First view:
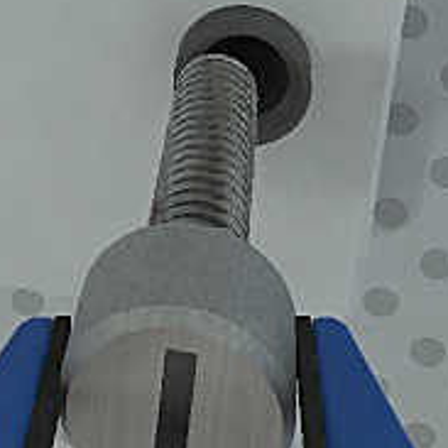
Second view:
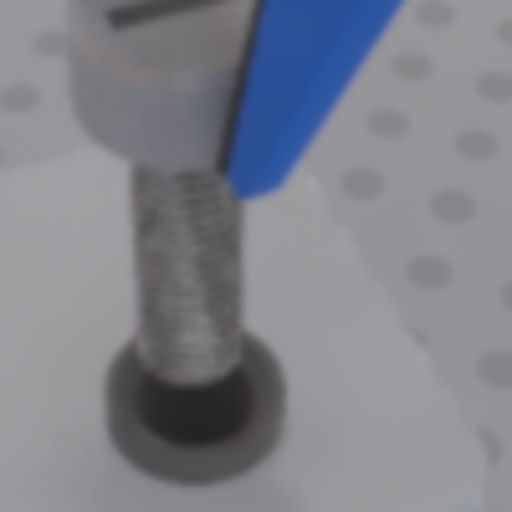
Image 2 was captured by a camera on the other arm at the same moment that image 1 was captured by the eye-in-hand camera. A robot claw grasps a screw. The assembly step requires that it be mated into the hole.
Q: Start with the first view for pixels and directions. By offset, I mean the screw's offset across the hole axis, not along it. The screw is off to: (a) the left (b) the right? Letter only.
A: a
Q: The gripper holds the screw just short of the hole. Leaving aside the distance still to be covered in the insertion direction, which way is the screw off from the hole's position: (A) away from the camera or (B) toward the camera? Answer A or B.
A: B
